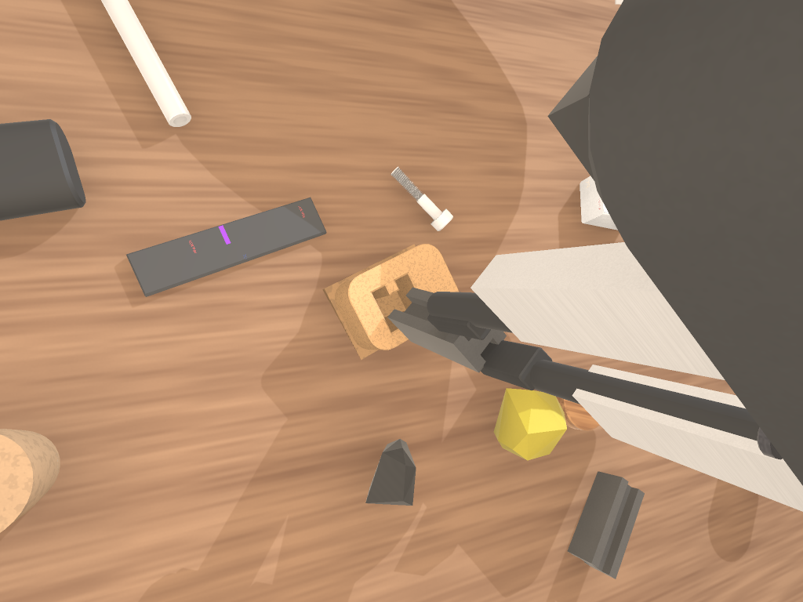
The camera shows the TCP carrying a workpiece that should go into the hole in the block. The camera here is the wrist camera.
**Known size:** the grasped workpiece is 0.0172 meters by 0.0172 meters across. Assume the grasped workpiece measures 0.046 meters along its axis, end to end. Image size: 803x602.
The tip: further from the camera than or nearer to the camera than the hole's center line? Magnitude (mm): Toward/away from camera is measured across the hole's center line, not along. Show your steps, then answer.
Tip at [411, 314], hole at [400, 302]
Gap along the axis ≈ 4.9 mm
Pushed straight in, it lands at [407, 315]
Its miss has a component of 4.4 px further from the camera
Scale that way ≈ 2.05 px/mm
Offset = 4.4 / 2.05 = 2.1 mm
Final answer: further, 2.1 mm

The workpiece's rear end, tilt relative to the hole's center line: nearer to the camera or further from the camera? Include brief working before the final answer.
Tip at [411, 314]
10 mm back along its center line: [424, 319]
If it were straight, that would be at [421, 313]
The difference has a component of 2.1 px further from the camera
At about 2.16 px/mm, that's 2.1 / 2.16 = 1.0 mm
Its rear end leans asin(1.0 / 10) = 6° that way, so its tip points nearer to the camera
Final answer: further

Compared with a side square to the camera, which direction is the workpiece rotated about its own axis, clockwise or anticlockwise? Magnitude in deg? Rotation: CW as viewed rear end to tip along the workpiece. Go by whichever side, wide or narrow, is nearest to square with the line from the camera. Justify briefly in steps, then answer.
Across its tip, its midline runs from [399, 329] to [423, 300]
Square to the camera, that would run from [405, 333] to [418, 296]
So it's rolled about 23° clockwise
Final answer: clockwise, 23°

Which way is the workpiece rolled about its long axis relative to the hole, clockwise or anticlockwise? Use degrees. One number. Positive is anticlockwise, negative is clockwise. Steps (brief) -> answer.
Across its tip, its midline runs from [399, 329] to [423, 300]
Matched to the hole, that would run from [395, 323] to [427, 305]
So it's rolled about 22° anticlockwise
Final answer: 22
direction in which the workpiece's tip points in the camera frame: [-0.51, -0.17, 0.84]
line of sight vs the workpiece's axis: 34°
